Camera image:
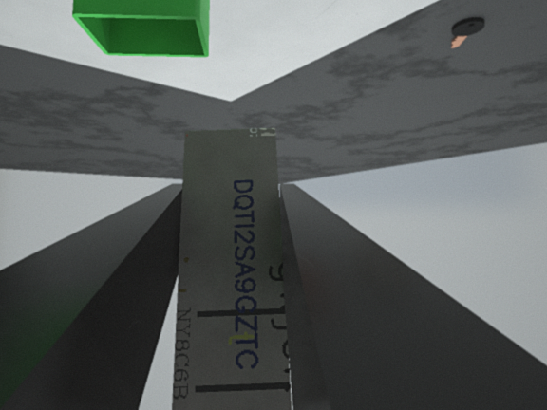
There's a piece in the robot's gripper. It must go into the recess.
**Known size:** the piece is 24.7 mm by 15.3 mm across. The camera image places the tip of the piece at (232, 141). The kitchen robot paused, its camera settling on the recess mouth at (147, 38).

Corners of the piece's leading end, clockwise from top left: (185, 130), (275, 127), (273, 152), (195, 154)
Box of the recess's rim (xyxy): [77, 16, 204, 55]
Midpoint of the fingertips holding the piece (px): (234, 206)
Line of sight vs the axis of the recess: 63 degrees
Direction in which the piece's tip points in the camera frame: [-0.04, -0.93, 0.36]
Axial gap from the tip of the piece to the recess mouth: 25.7 mm
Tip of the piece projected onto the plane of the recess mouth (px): (233, 58)
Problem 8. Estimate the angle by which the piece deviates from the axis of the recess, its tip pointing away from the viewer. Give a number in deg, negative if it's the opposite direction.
+16
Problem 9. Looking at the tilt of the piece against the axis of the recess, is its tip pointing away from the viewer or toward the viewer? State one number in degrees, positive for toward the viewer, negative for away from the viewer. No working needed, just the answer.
-16
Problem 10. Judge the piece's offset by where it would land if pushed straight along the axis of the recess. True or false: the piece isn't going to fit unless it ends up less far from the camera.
True
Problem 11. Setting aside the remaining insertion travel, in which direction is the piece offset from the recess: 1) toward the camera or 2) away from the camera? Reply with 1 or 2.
2
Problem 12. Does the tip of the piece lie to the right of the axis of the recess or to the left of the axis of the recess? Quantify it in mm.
24.0 mm right
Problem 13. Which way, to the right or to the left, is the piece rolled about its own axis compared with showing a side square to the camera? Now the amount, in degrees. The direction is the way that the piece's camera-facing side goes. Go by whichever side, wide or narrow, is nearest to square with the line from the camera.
4 degrees left
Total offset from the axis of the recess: 25.0 mm
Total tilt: 16 degrees
